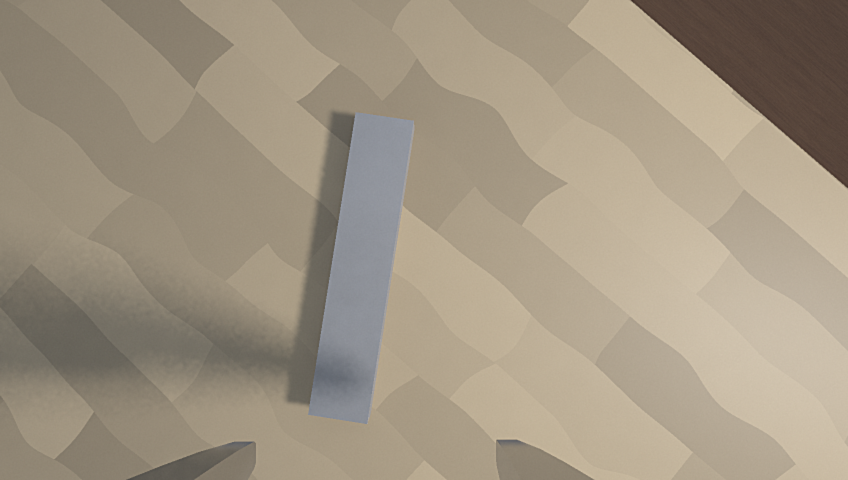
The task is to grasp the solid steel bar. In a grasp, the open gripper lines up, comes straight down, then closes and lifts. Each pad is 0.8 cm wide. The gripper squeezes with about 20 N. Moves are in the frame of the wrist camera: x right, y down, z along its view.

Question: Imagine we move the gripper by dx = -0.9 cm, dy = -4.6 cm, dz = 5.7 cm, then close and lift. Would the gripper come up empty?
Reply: No.

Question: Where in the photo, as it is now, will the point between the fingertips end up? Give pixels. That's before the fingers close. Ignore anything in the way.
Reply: (369, 294)

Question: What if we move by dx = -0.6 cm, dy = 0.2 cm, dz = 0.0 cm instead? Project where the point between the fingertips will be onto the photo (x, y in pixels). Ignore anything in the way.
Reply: (358, 459)
